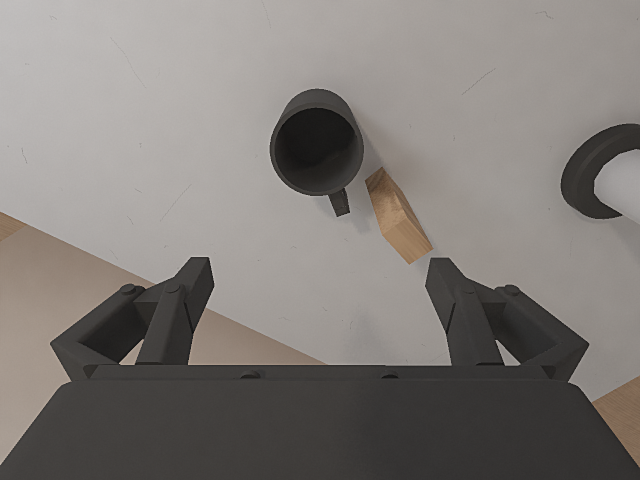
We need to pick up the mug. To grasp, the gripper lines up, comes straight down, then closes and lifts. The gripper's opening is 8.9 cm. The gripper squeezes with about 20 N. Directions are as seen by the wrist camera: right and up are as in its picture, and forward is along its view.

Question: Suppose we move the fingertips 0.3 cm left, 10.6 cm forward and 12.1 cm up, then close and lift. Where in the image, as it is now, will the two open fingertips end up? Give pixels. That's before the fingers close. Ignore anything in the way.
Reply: (253, 92) and (376, 92)

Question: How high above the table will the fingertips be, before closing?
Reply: 5.5 cm

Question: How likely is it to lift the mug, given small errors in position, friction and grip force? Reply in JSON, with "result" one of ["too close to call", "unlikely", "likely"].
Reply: {"result": "unlikely"}

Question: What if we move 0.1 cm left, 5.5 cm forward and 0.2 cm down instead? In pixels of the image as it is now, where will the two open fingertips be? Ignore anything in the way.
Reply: (241, 266) and (395, 267)

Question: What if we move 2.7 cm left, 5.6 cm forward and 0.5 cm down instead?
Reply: (196, 270) and (349, 271)

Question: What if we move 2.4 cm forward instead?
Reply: (227, 267) and (411, 267)

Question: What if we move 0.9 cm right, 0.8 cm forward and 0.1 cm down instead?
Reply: (239, 273) and (443, 273)

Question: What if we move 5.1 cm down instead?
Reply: (212, 395) and (427, 395)

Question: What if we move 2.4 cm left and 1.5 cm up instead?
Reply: (153, 235) and (369, 236)

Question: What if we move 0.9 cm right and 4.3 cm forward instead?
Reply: (254, 264) and (419, 264)
